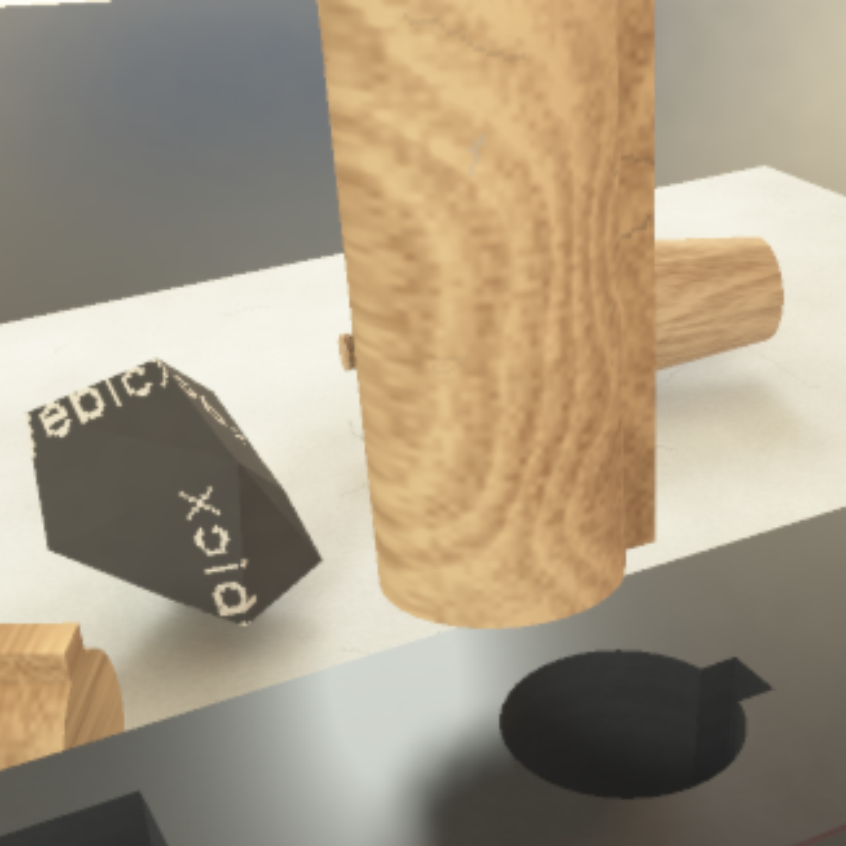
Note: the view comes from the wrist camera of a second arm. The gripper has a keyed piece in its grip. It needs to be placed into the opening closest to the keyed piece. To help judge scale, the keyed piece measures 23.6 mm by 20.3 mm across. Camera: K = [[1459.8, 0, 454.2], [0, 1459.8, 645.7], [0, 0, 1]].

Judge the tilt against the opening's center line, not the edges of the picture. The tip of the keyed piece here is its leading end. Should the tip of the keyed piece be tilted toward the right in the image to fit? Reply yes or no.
no
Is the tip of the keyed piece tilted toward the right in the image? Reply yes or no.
yes
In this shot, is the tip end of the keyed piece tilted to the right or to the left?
It's tilted to the right.
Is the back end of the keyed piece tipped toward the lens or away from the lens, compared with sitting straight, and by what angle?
Away from the lens, 5.3°
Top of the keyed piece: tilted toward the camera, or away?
Away
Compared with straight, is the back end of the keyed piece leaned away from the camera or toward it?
Away from the camera
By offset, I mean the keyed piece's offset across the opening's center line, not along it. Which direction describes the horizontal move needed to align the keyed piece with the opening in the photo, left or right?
Right
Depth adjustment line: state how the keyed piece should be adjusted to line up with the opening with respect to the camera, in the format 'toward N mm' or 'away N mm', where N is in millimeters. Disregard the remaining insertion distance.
toward 4.4 mm
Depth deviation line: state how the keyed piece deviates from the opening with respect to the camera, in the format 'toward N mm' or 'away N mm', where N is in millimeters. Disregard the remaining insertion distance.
away 4.4 mm
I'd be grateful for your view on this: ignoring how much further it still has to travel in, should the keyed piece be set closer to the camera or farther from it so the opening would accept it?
closer
